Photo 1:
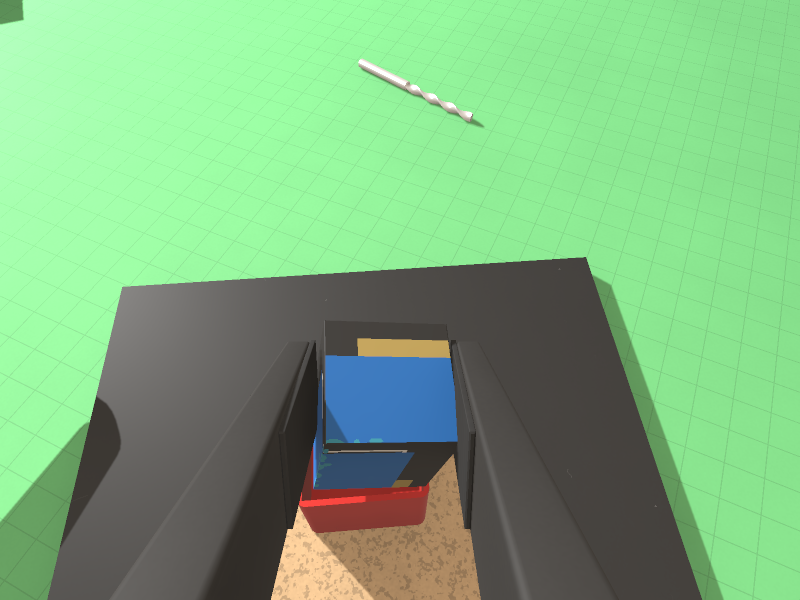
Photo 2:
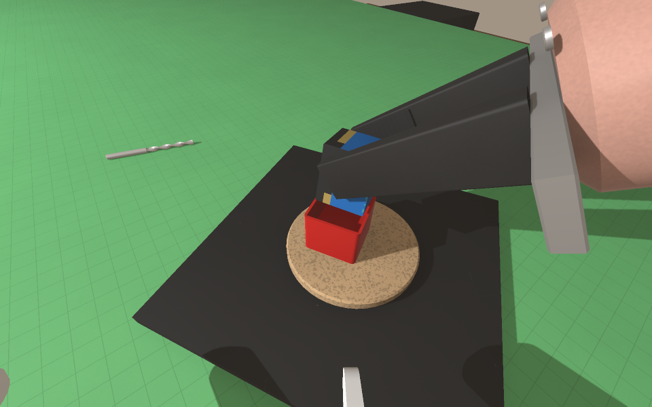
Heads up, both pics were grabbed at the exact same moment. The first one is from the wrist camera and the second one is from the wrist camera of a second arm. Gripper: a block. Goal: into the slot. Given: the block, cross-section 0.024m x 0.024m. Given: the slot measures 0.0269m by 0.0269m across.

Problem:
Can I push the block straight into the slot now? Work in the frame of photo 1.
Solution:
Not yet. Tilt the block's rear end 10.6° left and 3.4° away from the camera, pivoting on its leading end. Shift the block 2 mm left and 2 mm away from the camera. Then slide it straight in.
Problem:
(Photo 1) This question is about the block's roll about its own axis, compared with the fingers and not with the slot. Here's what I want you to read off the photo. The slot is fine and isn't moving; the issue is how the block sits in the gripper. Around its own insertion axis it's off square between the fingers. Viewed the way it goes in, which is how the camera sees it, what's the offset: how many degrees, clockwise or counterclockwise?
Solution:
4.5 degrees counterclockwise
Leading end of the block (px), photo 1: (367, 433)
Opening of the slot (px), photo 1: (360, 437)
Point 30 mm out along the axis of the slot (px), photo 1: (351, 379)
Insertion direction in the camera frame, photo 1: [0.00, 0.57, 0.82]
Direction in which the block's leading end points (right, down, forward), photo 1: [-0.19, 0.53, 0.82]
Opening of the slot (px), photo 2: (341, 205)
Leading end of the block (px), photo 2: (346, 196)
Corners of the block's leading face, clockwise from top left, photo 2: (333, 178), (374, 192), (362, 216), (315, 199)
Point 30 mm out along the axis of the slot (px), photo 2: (346, 157)
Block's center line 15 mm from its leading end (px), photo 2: (352, 170)
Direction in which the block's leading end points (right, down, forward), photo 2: [-0.14, 0.80, 0.58]
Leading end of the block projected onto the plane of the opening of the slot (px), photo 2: (345, 204)
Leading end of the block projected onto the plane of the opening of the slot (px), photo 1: (368, 443)
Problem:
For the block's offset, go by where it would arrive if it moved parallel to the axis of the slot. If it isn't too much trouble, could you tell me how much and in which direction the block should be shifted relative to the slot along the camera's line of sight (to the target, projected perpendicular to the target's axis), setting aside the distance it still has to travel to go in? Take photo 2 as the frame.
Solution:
1 mm toward the camera
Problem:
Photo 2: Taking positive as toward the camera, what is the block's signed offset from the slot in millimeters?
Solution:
-1 mm
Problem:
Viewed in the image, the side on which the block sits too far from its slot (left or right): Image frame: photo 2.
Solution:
Right
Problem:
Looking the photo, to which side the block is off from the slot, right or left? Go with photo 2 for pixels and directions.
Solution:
Right
